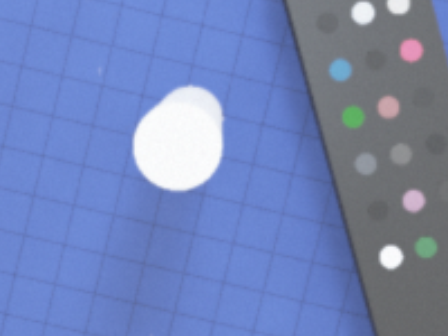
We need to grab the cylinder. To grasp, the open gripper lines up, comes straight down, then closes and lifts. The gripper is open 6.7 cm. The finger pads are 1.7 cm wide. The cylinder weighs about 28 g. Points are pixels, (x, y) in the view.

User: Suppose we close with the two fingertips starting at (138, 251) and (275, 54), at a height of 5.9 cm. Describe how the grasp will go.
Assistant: It's held firmly, and lifts cleanly.
